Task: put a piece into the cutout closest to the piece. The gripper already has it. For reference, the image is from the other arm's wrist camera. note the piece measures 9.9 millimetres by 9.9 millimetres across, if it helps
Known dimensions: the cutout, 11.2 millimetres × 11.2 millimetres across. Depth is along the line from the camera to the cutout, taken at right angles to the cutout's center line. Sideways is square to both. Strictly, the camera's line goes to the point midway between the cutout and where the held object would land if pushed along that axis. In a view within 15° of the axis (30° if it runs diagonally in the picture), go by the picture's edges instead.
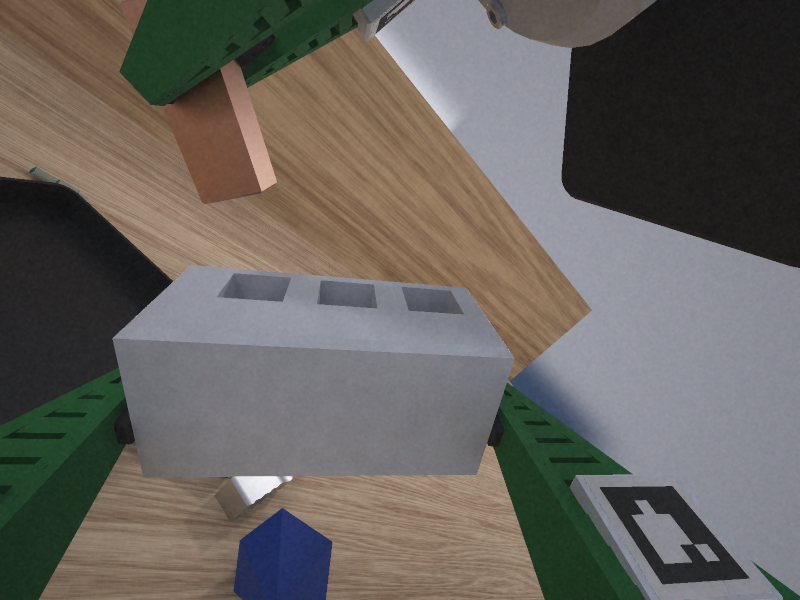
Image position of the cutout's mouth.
[257, 286]
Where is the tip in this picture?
[242, 193]
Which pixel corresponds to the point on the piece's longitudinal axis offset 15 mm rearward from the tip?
[207, 96]
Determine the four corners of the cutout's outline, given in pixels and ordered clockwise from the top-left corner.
[234, 273], [291, 277], [282, 301], [216, 297]
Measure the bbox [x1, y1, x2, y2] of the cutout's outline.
[216, 273, 291, 301]
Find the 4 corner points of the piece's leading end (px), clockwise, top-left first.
[203, 205], [225, 194], [277, 183], [262, 193]
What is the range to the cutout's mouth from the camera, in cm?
7.6 cm
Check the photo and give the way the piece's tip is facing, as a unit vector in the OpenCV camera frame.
[0.18, 0.88, 0.44]
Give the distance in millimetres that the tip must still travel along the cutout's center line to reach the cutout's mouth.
17.2 mm
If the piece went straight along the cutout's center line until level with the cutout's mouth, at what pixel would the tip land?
[246, 284]
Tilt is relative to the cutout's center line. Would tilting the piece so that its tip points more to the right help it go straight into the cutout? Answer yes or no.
no
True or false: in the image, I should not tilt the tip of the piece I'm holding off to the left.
False
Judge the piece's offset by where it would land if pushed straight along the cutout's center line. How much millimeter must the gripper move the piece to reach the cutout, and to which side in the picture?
1.9 mm to the right
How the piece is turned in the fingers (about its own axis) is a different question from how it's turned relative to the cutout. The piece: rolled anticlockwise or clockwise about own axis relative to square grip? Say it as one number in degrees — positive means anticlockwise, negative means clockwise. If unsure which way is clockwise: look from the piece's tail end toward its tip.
-4
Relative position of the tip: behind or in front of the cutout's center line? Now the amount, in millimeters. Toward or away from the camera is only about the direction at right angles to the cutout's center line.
behind, 1.1 mm
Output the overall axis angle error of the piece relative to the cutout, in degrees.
18°
